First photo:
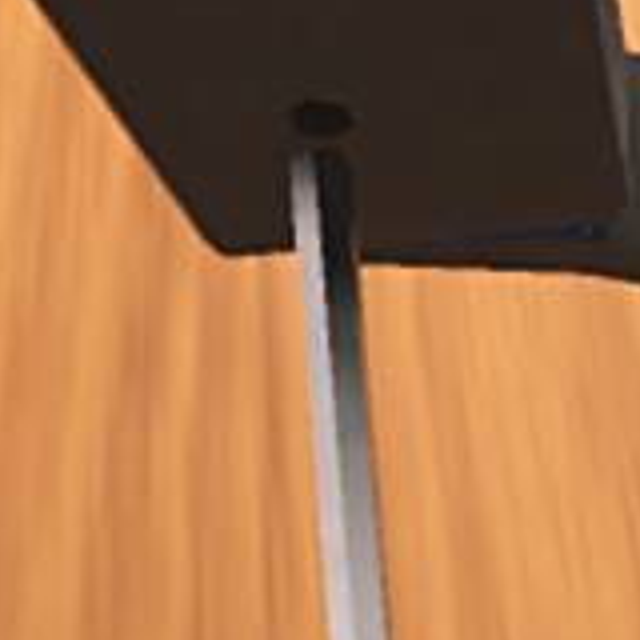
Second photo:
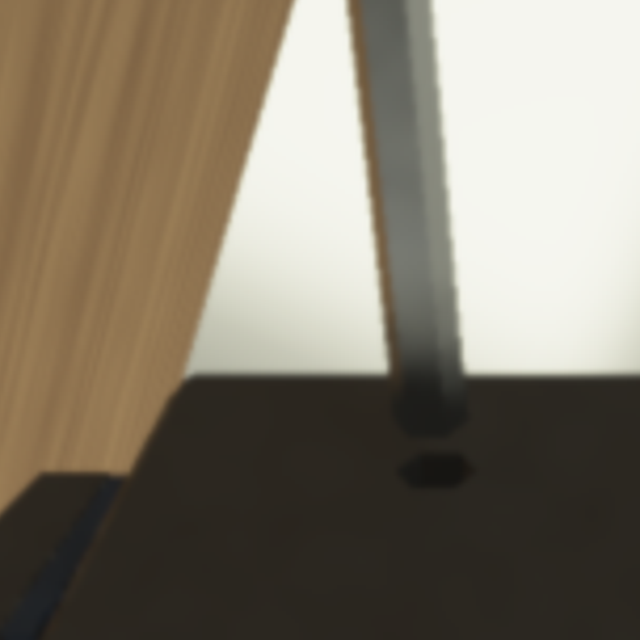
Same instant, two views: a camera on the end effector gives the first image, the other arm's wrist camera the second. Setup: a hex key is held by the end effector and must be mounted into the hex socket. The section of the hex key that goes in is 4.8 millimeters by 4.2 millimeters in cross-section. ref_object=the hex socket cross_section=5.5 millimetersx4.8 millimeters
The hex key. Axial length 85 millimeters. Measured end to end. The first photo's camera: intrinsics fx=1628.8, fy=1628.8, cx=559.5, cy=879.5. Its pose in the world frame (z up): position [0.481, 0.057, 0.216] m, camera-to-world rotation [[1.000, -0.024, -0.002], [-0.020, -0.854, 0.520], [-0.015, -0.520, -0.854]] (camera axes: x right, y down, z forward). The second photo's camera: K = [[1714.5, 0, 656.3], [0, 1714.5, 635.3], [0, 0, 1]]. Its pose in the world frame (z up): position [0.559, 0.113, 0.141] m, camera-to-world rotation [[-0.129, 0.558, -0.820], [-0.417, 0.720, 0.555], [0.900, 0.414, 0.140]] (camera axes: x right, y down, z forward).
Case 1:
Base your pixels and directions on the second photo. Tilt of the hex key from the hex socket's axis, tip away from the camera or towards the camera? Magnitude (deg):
4° away
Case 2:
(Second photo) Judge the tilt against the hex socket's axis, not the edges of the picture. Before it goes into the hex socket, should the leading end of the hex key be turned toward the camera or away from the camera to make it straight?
toward
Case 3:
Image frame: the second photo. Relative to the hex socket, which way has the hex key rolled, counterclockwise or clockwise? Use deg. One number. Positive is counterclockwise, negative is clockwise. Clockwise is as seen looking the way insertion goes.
0
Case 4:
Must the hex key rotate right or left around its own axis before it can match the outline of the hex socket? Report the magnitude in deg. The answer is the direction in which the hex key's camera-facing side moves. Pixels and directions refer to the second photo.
0°
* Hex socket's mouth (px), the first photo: (319, 119)
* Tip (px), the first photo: (320, 162)
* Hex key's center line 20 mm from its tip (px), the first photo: (341, 410)
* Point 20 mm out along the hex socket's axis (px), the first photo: (321, 368)
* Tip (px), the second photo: (431, 423)
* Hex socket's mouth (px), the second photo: (436, 470)
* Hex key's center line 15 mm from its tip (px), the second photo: (409, 203)
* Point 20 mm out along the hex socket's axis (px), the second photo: (412, 170)
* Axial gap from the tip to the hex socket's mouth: 3.4 mm
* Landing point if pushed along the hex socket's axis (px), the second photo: (435, 470)
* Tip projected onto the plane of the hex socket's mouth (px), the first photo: (320, 120)
